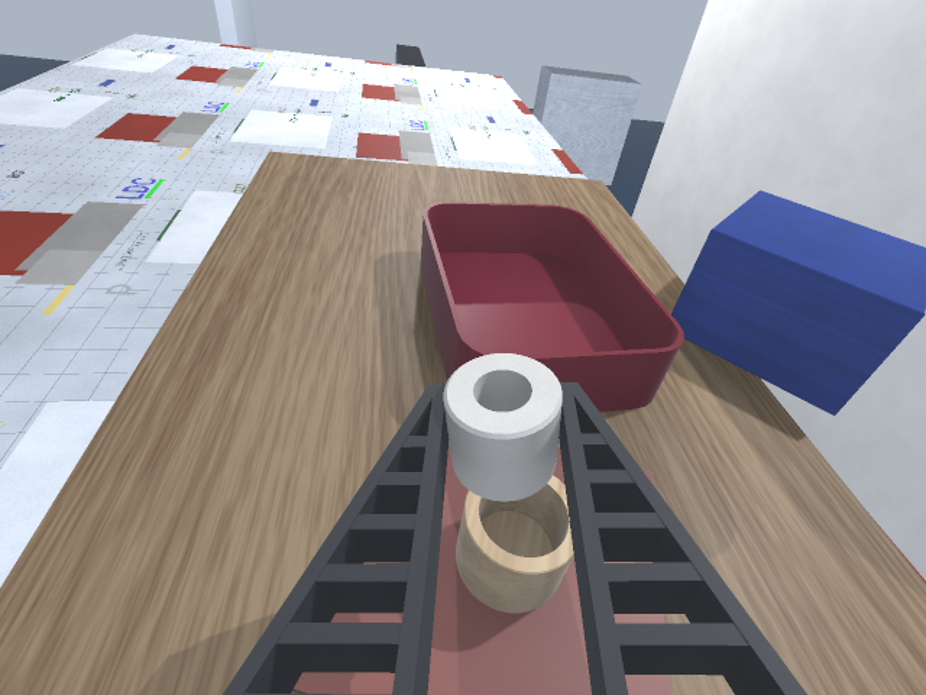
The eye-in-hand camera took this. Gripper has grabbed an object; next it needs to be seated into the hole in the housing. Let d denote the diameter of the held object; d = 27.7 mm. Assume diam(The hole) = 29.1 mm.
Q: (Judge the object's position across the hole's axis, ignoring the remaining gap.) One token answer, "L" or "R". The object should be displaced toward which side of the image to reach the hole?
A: R
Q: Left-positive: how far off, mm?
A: 10.3 mm
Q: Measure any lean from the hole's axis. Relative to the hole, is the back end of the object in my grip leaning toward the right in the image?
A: No
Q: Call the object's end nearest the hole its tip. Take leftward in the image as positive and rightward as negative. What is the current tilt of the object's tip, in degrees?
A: -9°
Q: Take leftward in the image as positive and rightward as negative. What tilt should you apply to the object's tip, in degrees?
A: 9°
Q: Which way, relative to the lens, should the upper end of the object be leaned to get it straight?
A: Away from the lens
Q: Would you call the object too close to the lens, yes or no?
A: Yes
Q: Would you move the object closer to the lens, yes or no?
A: No
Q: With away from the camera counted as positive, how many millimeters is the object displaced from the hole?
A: -7.5 mm
